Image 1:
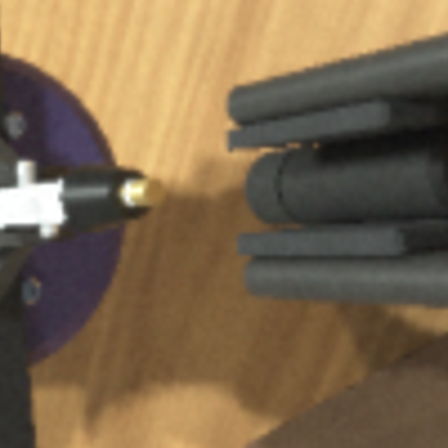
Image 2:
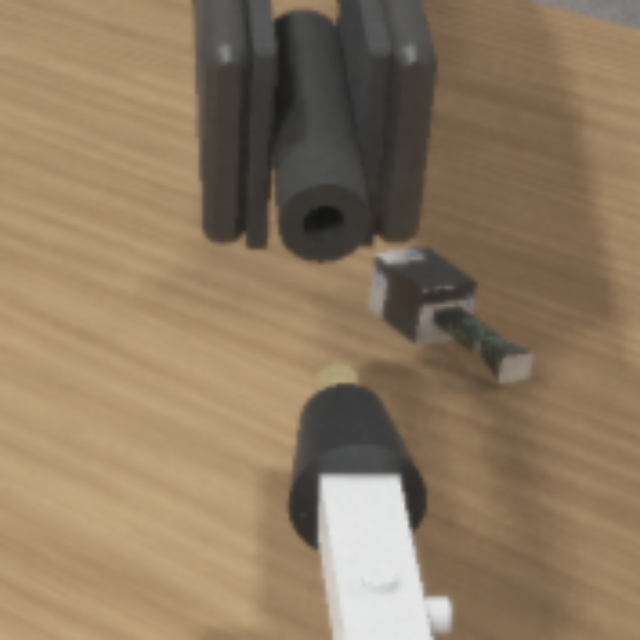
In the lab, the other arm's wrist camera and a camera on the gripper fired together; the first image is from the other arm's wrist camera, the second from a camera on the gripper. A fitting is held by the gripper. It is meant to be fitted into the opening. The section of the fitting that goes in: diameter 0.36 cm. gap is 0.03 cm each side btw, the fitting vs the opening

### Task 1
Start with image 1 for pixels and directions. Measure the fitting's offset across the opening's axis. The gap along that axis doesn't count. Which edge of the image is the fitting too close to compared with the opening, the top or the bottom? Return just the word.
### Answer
top
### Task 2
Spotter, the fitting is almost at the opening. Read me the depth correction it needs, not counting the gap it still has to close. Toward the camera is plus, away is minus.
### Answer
-2.9 mm
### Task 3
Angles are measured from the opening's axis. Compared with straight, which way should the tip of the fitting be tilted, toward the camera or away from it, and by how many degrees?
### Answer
Toward the camera, 8°
